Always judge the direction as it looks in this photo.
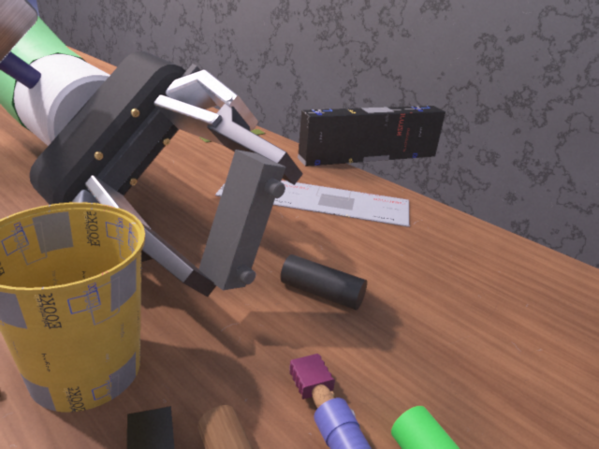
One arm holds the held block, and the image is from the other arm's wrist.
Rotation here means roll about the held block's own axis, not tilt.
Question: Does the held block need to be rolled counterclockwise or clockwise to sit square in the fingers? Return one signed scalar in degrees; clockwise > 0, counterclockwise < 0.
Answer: 28
